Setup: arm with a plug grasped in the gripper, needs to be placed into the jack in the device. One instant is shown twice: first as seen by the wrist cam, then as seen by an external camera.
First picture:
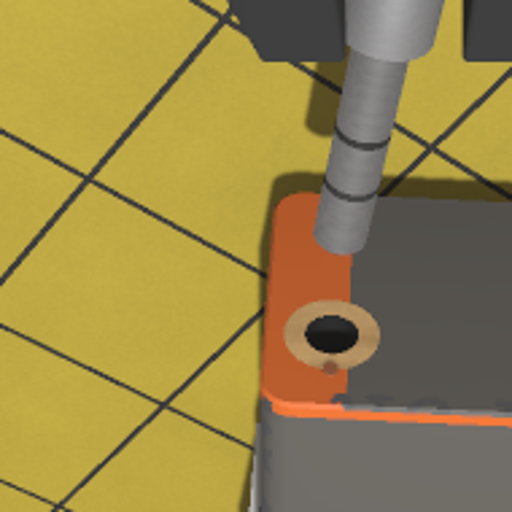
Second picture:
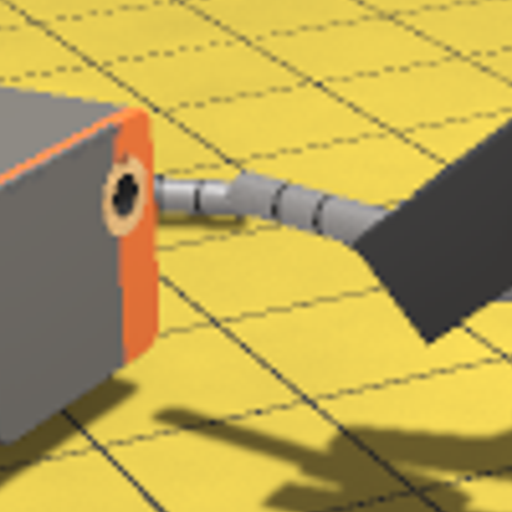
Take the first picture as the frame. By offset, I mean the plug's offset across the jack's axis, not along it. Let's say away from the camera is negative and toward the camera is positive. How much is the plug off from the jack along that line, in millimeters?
+4.3 mm
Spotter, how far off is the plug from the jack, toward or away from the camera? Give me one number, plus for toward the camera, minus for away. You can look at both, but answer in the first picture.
+4.3 mm
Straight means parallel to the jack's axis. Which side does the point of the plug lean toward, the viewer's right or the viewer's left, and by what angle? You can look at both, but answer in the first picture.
The viewer's left, 7°
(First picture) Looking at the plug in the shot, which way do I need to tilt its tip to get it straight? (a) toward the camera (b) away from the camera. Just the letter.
b
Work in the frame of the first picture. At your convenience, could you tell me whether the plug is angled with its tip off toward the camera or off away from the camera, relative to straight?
Toward
